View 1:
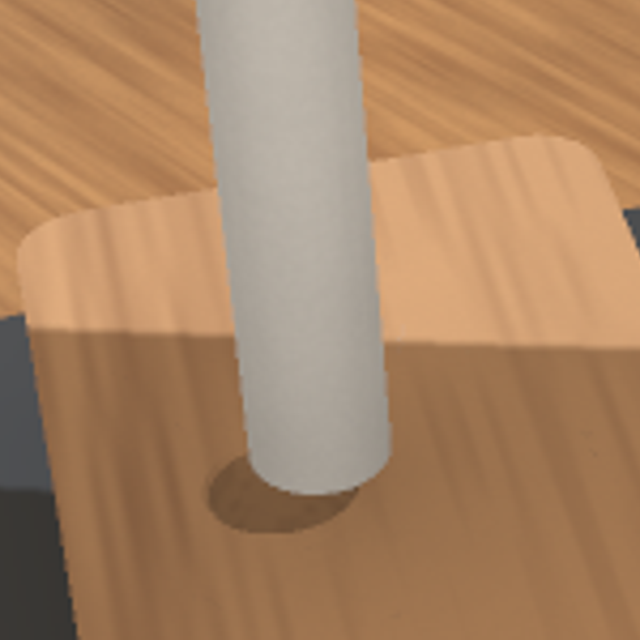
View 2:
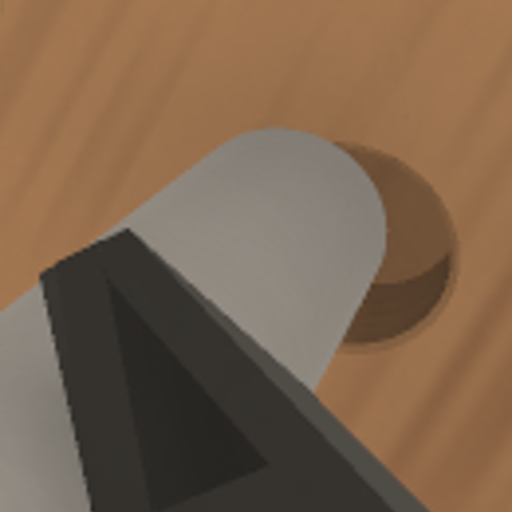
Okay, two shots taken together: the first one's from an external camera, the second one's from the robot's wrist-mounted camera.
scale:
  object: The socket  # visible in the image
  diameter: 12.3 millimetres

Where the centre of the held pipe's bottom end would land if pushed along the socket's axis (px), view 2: [290, 213]
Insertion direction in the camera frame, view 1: [0.06, 0.76, 0.65]
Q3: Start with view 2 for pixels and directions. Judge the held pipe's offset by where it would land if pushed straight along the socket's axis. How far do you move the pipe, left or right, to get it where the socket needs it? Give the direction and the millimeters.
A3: 3 mm right
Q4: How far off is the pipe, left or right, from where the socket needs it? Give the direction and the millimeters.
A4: 3 mm left
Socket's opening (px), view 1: [281, 484]
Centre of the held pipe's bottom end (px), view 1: [320, 449]
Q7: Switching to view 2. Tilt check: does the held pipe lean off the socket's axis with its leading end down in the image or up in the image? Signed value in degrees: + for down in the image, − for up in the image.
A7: 2
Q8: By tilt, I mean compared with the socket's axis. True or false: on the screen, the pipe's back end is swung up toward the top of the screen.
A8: True
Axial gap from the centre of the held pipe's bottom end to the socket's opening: 3 mm
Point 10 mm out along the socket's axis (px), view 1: [267, 387]
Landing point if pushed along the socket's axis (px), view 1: [324, 478]
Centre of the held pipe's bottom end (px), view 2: [283, 224]
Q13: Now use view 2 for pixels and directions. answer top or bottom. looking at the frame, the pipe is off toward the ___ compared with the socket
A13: top
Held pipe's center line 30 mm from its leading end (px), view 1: [289, 143]
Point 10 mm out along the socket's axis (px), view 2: [321, 288]
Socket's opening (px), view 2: [341, 248]
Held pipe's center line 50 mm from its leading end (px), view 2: [70, 470]
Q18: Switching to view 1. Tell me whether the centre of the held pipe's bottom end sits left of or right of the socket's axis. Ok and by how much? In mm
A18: Right, 4 mm
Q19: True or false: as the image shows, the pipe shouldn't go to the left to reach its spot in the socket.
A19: False
